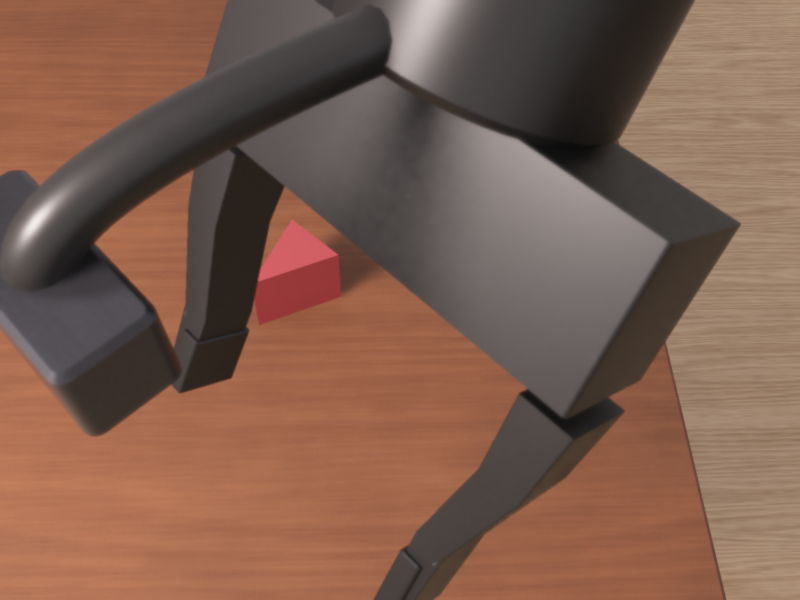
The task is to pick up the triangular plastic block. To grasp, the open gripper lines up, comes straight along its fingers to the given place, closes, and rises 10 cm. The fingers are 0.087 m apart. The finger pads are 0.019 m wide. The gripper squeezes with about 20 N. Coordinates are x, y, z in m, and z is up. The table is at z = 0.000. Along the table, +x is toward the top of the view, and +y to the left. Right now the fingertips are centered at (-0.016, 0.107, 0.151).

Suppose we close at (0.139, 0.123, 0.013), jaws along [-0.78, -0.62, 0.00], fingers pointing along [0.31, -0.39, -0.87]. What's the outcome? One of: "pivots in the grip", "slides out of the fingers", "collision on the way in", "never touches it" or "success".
success
